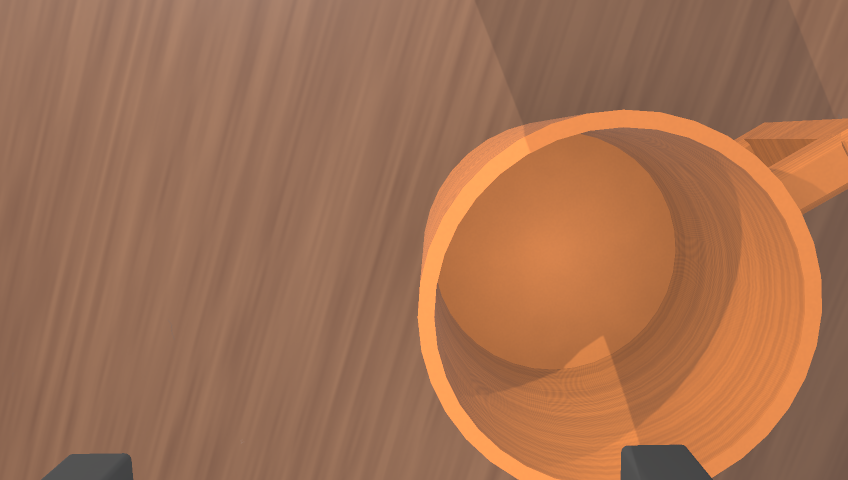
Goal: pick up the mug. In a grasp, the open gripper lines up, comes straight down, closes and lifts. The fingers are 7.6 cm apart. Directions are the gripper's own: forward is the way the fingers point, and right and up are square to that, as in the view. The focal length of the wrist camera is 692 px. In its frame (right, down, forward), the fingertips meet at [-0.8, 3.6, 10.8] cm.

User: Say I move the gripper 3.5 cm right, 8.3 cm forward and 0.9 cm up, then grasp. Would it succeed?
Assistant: Yes.

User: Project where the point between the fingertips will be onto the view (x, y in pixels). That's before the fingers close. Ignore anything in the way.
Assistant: [526, 290]

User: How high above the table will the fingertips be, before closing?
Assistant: 3.9 cm
